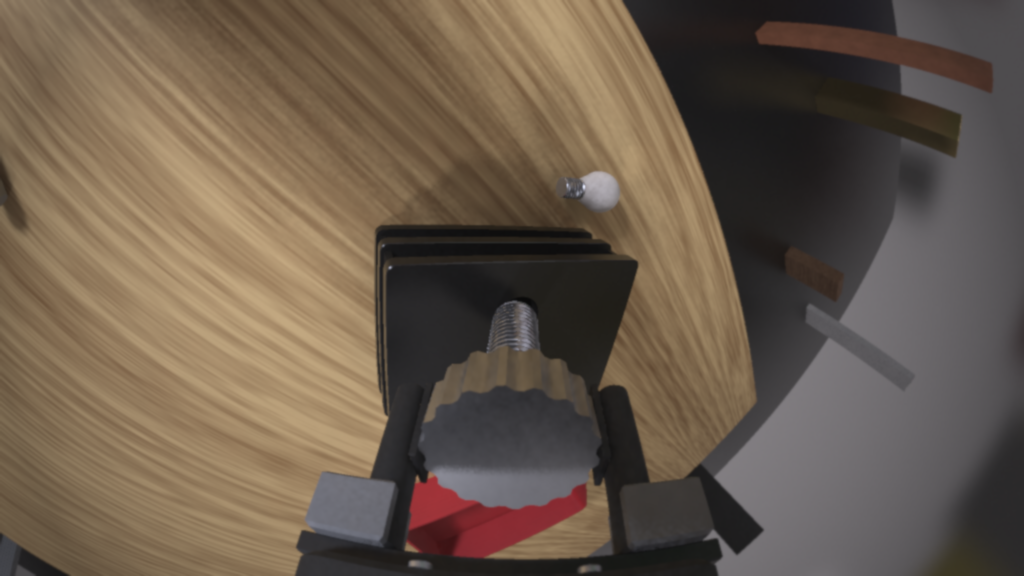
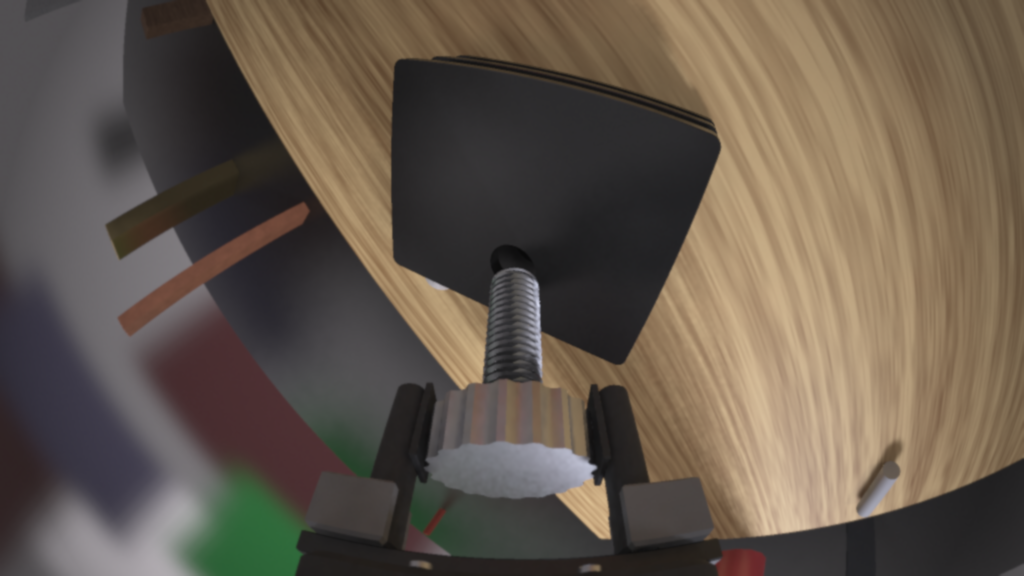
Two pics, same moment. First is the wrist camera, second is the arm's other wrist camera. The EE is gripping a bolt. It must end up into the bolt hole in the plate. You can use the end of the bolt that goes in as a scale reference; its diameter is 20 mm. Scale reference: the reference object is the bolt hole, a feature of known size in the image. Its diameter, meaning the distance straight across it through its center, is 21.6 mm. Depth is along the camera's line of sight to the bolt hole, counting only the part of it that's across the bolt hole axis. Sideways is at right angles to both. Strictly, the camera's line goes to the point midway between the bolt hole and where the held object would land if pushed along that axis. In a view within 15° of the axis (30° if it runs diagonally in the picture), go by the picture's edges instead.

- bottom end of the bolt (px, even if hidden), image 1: (514, 320)
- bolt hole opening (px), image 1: (517, 317)
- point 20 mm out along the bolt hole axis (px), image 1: (537, 341)
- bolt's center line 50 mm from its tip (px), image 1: (512, 389)
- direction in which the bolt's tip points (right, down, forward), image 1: [0.02, -0.37, 0.93]
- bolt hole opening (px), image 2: (512, 267)
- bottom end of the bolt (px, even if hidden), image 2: (514, 284)
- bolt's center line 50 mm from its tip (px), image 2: (512, 387)
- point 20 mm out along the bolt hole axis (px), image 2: (489, 291)
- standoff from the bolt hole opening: 6.6 mm
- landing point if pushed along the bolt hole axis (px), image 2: (521, 276)
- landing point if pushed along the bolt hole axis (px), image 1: (508, 313)

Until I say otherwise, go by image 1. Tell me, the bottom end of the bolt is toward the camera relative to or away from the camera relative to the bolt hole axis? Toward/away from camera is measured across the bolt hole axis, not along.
toward

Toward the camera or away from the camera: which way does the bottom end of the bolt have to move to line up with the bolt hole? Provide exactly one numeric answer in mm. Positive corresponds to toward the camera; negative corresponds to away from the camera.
-5.3

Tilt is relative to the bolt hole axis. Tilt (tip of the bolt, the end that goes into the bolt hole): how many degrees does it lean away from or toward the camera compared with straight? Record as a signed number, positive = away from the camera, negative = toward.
20.5°

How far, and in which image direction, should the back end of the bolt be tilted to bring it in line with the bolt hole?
17.0° to the right

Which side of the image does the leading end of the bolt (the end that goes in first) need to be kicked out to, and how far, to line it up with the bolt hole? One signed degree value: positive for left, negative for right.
17.0°
